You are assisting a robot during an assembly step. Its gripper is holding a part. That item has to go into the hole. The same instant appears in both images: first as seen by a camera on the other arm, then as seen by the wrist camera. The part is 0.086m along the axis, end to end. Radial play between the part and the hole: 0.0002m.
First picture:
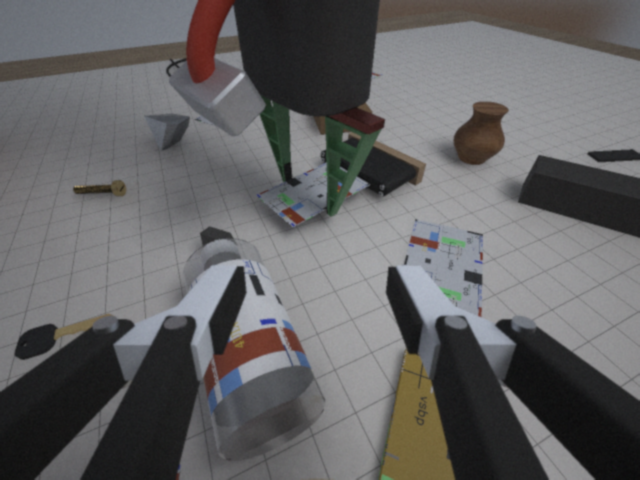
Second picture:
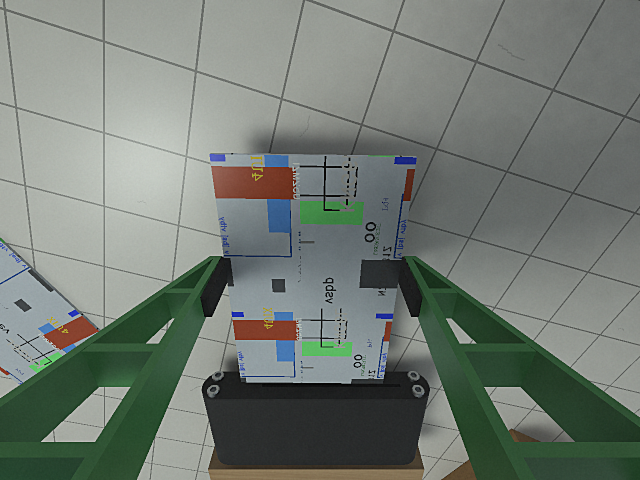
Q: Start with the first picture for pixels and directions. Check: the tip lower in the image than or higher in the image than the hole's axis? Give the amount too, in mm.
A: 3.6 mm lower
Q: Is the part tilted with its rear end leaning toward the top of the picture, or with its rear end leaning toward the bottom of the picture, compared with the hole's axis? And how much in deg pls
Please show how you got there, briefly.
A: Tip at [348, 172]
50 mm back along its center line: [307, 193]
If it were straight, that would be at [308, 193]
The difference has a component of 0.8 px toward the top of the picture
At about 1.16 px/mm, that's 0.8 / 1.16 = 0.7 mm
Its rear end leans asin(0.7 / 50) = 1° that way, so its tip points toward the bottom of the picture
Answer: 1 deg up
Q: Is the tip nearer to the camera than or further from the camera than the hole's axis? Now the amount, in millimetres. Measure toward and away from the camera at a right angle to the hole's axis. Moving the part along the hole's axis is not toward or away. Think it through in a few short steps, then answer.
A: The first picture: tip at [348, 172], hole at [346, 169]
The second picture: tip at [312, 382], hole at [331, 385]
Let g be the gap along the axis, d the offset away from the first picture's camera, and s the offset downward in the first picture
s ≈ 3.6 mm
In the first picture it looks -0.8 mm out along the axis: 0.79 g + 0.61 d = -0.8
In the second picture it looks -7.3 mm across the axis (right is positive): 0.7 d - 0.71 s = -7.3
Solving: g = 4.2 mm, d = -6.8 mm
Answer: 6.8 mm nearer
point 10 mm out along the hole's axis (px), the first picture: [339, 173]
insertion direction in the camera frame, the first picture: [0.75, -0.47, 0.46]
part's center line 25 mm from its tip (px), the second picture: [312, 332]
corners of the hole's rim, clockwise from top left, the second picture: [264, 384], [397, 384], [398, 387], [264, 387]
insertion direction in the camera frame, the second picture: [0.00, 0.89, 0.45]
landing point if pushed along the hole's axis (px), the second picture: [312, 389]
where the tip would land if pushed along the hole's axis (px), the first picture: [352, 170]
